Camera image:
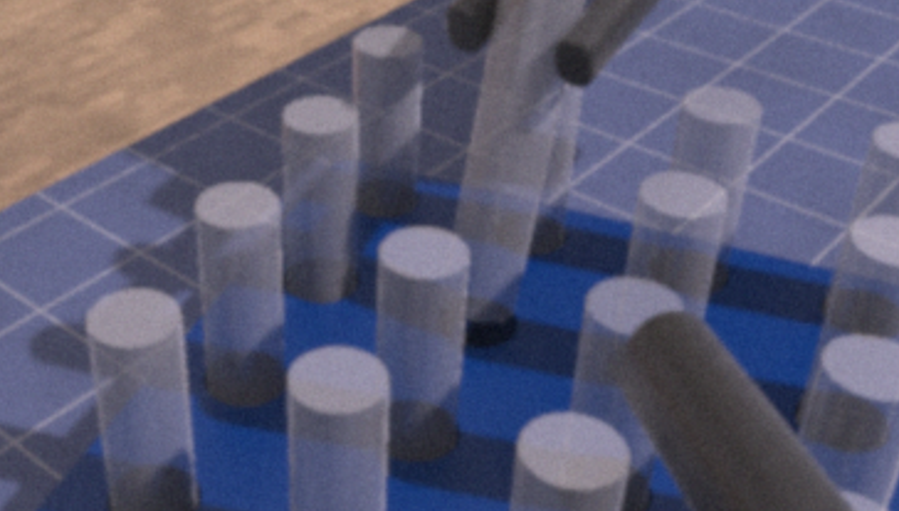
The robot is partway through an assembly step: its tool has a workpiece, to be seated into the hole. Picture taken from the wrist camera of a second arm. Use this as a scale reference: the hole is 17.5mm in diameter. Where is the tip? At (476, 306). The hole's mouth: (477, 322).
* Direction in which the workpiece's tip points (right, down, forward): [-0.11, 0.89, 0.44]
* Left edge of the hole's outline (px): (436, 318)
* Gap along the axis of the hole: 3.9 mm

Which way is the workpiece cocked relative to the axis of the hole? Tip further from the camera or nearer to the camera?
Nearer

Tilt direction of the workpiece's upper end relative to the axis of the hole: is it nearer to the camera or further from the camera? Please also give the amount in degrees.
Further, 10°
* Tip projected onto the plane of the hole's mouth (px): (475, 321)
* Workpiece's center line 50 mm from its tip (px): (523, 85)

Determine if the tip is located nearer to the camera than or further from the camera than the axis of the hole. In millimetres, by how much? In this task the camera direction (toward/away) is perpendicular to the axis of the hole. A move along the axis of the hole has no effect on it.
Further, 0.3 mm
